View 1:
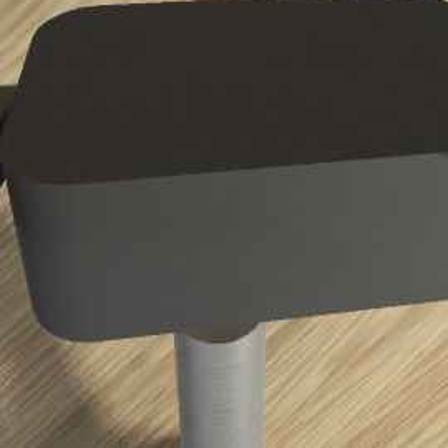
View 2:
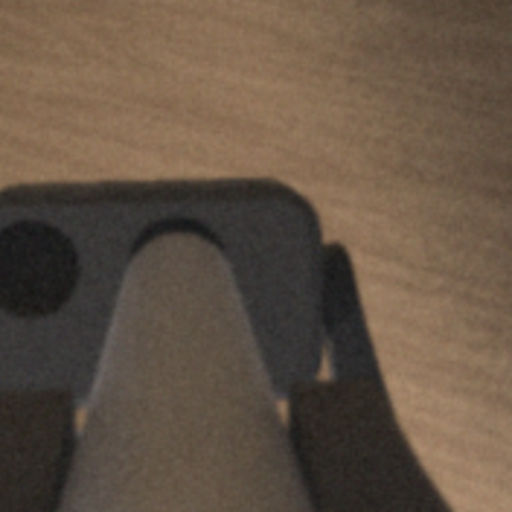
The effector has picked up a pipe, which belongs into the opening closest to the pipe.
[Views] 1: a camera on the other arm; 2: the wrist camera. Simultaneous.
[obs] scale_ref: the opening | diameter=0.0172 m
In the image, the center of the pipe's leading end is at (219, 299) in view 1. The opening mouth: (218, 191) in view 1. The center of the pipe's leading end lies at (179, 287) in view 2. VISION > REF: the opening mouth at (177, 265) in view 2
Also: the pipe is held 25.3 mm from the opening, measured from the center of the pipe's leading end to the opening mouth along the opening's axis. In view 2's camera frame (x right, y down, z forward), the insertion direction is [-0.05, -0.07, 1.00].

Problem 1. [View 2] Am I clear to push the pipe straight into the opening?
Yes. It's lined up and straight, so push it straight in.
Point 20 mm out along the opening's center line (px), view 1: (220, 278)
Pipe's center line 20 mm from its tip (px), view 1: (221, 370)
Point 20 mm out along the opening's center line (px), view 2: (178, 282)
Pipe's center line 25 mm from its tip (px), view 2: (180, 317)
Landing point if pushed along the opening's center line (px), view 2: (178, 265)
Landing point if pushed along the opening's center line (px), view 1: (217, 191)
